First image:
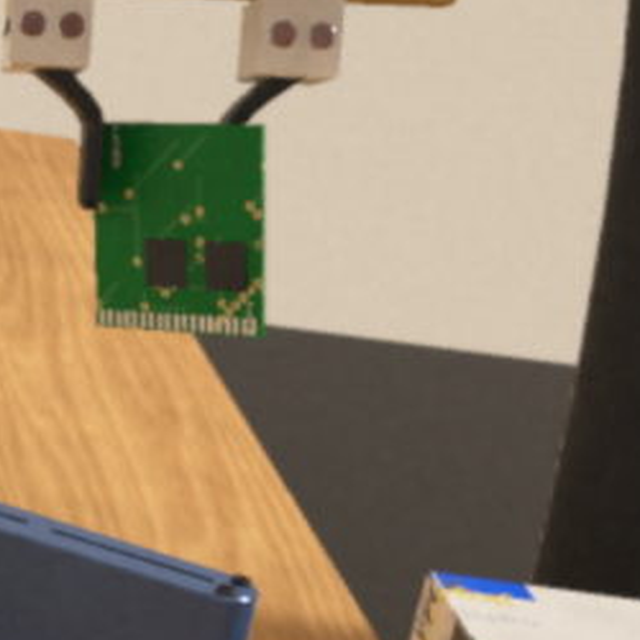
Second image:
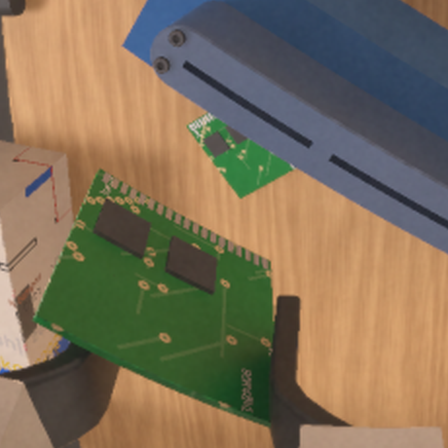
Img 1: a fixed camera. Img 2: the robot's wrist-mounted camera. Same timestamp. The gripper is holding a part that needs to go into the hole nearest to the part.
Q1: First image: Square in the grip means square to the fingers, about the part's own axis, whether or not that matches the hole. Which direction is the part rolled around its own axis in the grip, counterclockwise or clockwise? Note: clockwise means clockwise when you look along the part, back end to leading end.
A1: Clockwise
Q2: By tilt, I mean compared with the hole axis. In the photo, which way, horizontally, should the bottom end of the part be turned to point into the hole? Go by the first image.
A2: Left
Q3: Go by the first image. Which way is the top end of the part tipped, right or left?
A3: It's tipped left.
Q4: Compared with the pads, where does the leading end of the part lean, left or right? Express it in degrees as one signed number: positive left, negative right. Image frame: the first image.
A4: -6
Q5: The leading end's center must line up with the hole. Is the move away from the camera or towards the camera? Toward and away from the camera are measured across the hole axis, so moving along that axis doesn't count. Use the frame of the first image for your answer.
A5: Towards
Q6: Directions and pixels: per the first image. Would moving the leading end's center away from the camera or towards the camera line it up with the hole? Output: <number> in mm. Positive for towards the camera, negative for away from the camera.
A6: 7
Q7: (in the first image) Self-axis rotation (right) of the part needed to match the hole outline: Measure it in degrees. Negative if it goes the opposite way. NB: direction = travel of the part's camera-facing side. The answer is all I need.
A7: 2
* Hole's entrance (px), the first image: (131, 555)
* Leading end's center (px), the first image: (179, 331)
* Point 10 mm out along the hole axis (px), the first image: (139, 513)
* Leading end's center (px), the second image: (184, 219)
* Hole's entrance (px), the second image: (247, 105)
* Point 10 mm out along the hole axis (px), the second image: (238, 118)
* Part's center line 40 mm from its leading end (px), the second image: (163, 355)
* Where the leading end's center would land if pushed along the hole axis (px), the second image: (241, 128)
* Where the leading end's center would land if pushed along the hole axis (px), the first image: (134, 545)
